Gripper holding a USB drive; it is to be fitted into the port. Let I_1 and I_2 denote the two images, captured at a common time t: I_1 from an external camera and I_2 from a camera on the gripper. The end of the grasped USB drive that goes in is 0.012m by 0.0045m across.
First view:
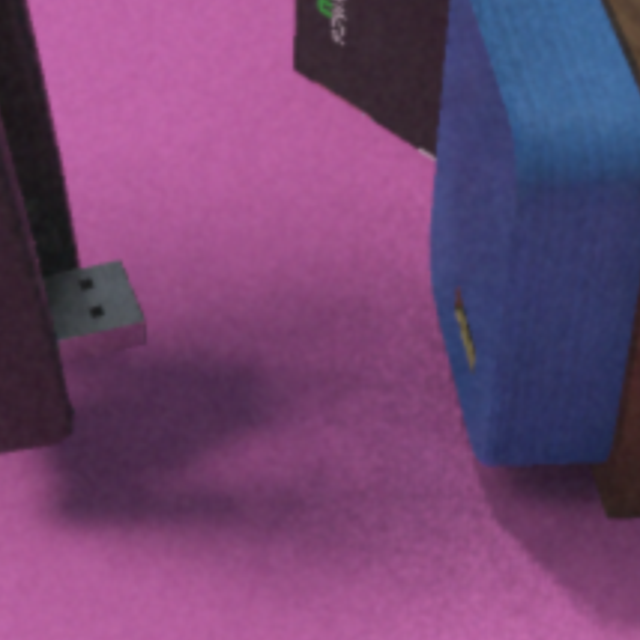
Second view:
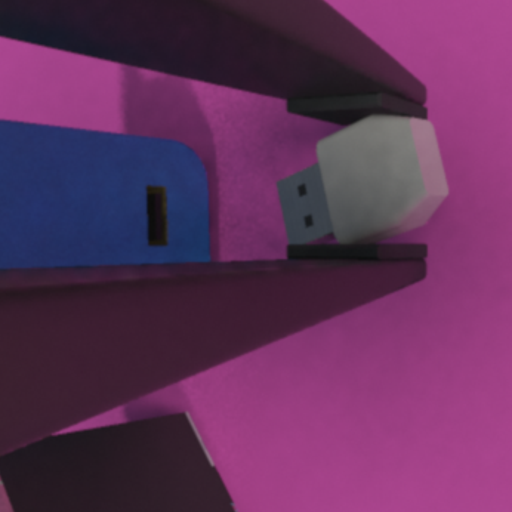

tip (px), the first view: [134, 300]
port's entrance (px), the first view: [465, 329]
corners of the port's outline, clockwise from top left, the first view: [457, 282], [475, 351], [472, 377], [454, 308]
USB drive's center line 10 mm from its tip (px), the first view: [60, 317]
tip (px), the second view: [291, 216]
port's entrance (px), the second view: [157, 215]
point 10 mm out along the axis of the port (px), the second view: [187, 211]
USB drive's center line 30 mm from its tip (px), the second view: [428, 157]
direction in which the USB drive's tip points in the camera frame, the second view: [-0.79, 0.28, 0.55]
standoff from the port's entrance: 43 mm
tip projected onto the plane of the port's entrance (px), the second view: [140, 234]
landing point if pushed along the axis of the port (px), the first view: [461, 287]
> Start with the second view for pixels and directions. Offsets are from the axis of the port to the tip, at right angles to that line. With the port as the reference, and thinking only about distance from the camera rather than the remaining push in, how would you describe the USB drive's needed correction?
Further from the camera
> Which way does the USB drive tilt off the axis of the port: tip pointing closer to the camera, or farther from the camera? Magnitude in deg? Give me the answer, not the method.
closer, 3°
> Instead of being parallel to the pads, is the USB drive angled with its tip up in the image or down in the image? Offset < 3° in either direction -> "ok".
down
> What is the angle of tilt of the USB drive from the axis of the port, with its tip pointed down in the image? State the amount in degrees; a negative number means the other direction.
12
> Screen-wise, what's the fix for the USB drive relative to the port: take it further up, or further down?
Take it further up on the screen.
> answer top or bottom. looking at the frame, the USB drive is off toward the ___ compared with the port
bottom
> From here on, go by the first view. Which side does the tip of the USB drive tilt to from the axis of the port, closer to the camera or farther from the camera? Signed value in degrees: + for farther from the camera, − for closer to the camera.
8
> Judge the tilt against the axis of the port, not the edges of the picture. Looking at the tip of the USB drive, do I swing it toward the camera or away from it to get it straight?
Toward
